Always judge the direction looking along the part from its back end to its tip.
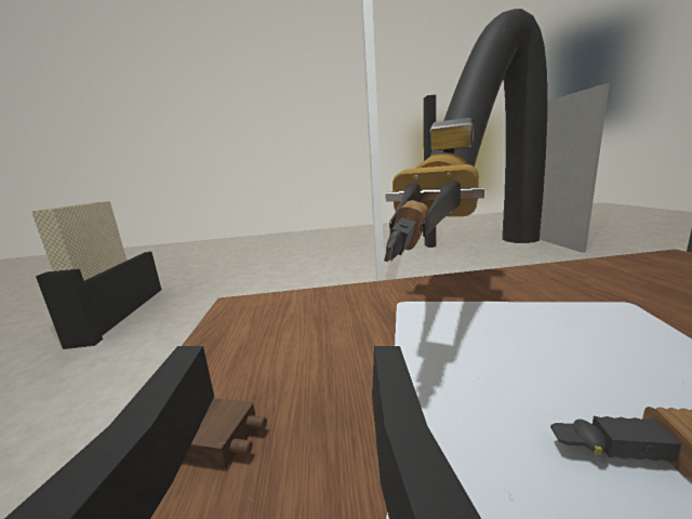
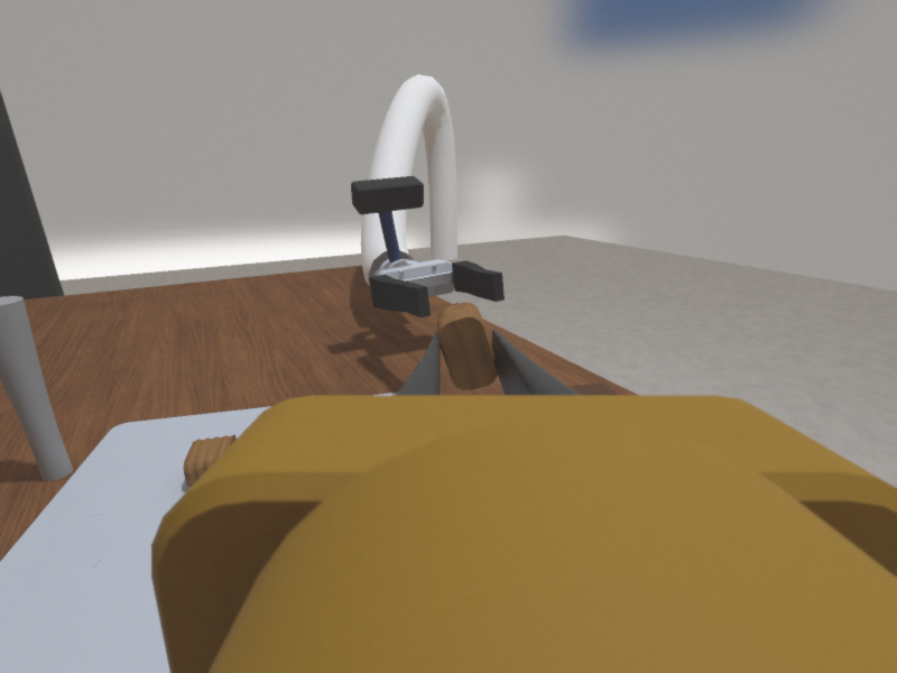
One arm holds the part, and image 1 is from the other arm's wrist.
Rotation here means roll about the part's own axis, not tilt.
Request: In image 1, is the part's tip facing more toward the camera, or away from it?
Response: toward
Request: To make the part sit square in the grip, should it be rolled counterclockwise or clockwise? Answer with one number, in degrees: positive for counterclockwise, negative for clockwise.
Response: -18
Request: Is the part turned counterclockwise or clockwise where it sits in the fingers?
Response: counterclockwise
